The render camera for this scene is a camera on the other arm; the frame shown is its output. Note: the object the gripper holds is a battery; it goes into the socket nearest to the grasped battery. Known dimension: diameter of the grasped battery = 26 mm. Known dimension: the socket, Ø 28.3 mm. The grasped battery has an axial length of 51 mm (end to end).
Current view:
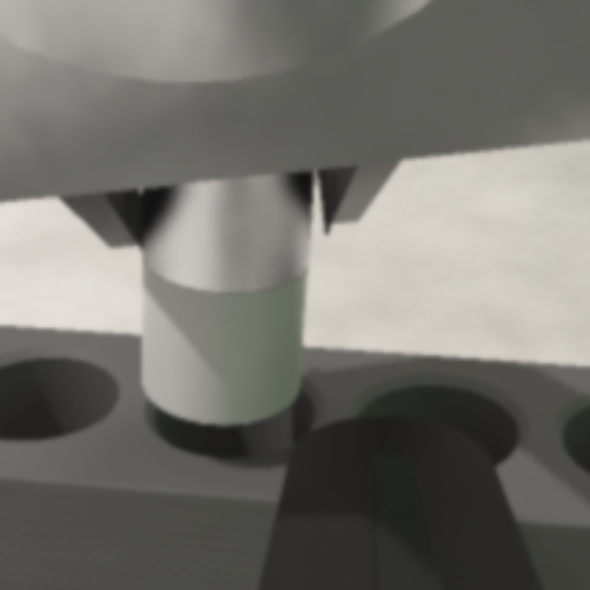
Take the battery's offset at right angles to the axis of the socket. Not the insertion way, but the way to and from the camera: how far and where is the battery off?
6.5 mm too close to the camera
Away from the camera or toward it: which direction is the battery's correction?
Away from the camera.
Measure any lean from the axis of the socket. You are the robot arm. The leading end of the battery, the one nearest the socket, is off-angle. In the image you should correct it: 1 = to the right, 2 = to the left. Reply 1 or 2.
1
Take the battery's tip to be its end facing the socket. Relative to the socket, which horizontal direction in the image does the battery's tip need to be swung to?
Right
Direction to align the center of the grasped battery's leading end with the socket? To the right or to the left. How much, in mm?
right, 2.1 mm
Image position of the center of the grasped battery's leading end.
[221, 382]
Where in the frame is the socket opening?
[234, 406]
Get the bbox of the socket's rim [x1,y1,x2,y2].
[154, 363, 315, 453]
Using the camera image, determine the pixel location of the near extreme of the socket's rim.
[237, 452]
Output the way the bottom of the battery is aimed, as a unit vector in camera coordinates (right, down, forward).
[-0.08, 0.83, 0.55]
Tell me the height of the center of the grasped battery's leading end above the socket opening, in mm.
9.1 mm
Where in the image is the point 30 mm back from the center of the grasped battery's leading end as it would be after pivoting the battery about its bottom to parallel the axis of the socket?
[213, 215]
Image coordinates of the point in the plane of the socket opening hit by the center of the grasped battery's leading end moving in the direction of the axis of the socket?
[223, 427]
